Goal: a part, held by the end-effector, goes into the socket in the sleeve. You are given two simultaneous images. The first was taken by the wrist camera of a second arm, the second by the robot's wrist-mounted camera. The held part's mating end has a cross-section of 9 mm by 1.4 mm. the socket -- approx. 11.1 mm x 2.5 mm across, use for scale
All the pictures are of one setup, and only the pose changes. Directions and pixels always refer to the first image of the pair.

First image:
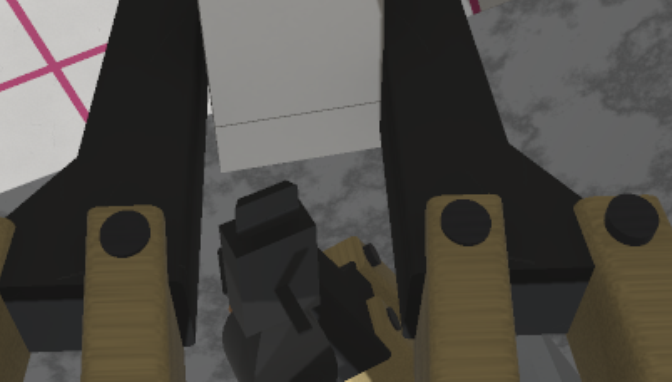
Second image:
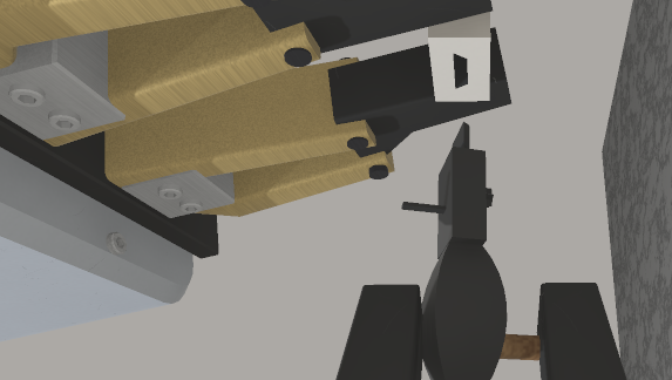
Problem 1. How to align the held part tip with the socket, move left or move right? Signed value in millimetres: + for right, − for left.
4.5
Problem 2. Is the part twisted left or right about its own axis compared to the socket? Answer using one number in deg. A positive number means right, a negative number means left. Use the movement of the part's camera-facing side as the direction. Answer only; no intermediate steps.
16
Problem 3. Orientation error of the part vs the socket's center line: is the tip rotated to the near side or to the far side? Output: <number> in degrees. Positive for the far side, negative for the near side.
0
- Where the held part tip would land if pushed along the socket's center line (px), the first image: (258, 134)

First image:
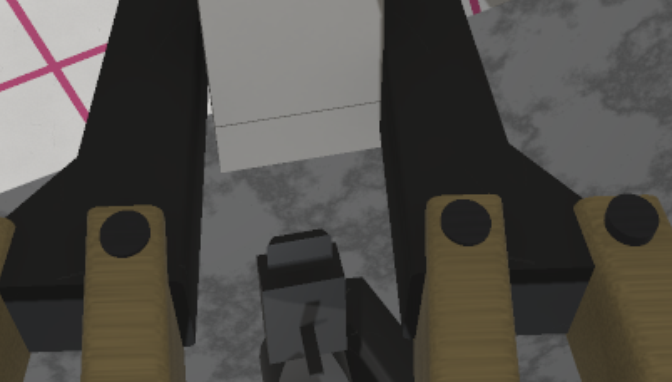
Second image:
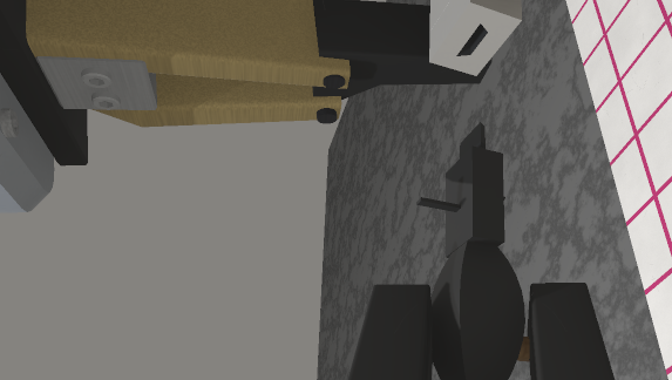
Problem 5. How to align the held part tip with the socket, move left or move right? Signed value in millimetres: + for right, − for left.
0.5
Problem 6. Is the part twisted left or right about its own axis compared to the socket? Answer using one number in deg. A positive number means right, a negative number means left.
0
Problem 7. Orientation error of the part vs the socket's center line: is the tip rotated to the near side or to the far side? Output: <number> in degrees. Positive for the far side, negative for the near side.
0
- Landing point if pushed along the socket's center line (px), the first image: (290, 128)
